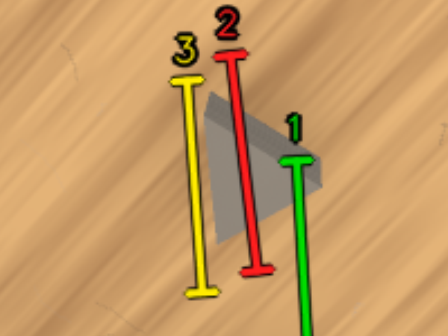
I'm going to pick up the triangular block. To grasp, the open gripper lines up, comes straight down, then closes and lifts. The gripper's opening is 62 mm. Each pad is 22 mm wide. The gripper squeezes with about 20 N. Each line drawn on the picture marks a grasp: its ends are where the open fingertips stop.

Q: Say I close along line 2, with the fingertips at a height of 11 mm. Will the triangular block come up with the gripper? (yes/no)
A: yes
